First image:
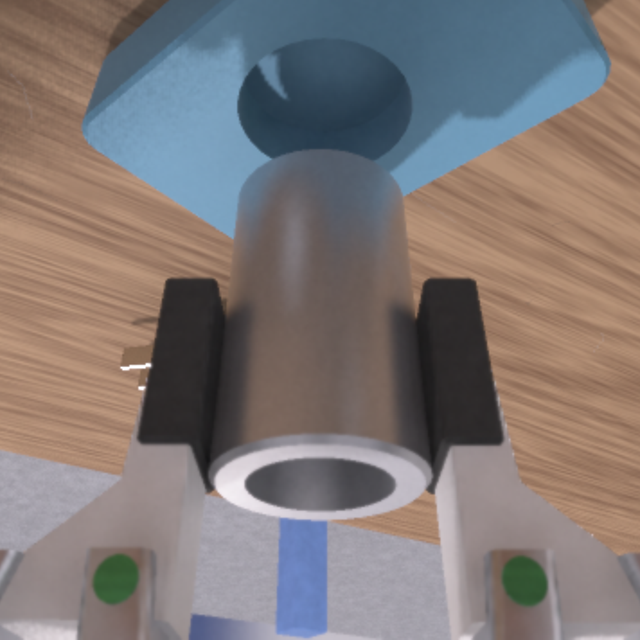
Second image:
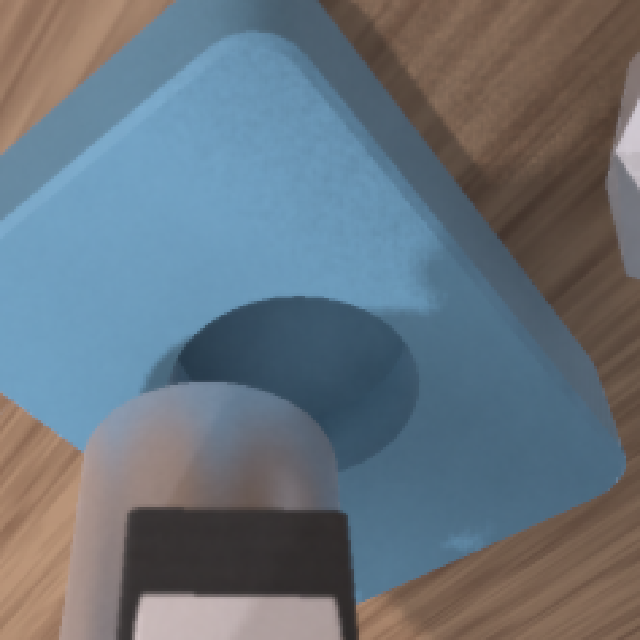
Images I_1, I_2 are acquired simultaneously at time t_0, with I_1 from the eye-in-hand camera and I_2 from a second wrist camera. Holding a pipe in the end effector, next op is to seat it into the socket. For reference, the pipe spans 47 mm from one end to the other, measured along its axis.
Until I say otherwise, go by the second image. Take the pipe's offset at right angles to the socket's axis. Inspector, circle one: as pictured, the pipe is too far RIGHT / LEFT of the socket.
Left
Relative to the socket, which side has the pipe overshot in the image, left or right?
Left
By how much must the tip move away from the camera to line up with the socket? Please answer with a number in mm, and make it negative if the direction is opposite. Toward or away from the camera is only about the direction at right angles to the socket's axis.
1.2
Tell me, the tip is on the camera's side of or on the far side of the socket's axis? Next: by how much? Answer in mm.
1.2 mm to the camera's side
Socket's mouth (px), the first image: [324, 111]
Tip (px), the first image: [320, 208]
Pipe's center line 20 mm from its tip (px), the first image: [320, 306]
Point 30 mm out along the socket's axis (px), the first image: [325, 247]
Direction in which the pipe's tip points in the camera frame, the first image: [0.01, -0.75, 0.66]
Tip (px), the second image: [209, 475]
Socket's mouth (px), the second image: [293, 396]
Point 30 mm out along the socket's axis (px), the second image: [303, 597]
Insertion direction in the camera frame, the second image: [0.01, -0.75, 0.66]
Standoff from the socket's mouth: 13.8 mm
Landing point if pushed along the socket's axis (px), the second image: [211, 390]
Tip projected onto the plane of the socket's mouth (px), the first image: [320, 152]
